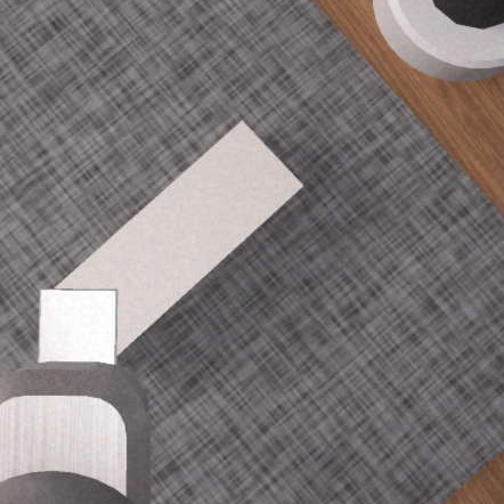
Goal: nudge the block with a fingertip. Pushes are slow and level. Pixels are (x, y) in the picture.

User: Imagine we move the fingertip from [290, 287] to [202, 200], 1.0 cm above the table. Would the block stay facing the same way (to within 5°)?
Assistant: No.
